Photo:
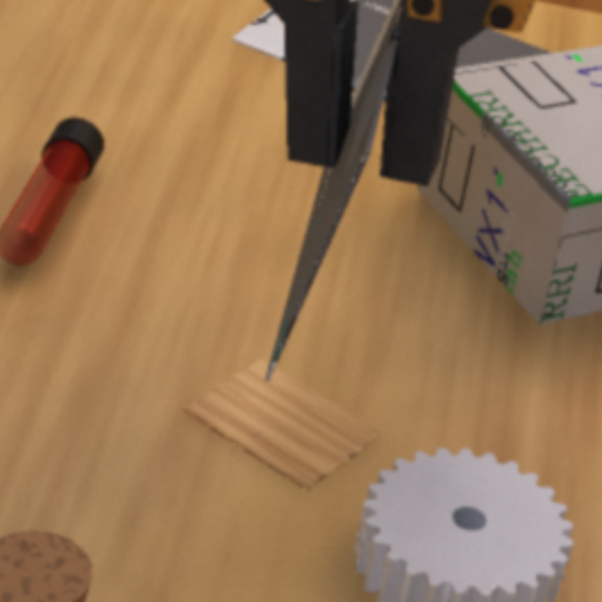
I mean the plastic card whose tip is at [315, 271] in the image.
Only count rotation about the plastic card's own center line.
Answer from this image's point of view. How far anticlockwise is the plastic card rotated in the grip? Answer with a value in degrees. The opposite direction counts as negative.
-17
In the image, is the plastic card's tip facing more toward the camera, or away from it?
Toward
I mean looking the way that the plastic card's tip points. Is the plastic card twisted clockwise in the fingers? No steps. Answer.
No
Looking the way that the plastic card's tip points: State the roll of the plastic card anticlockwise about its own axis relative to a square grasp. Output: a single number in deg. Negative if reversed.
17
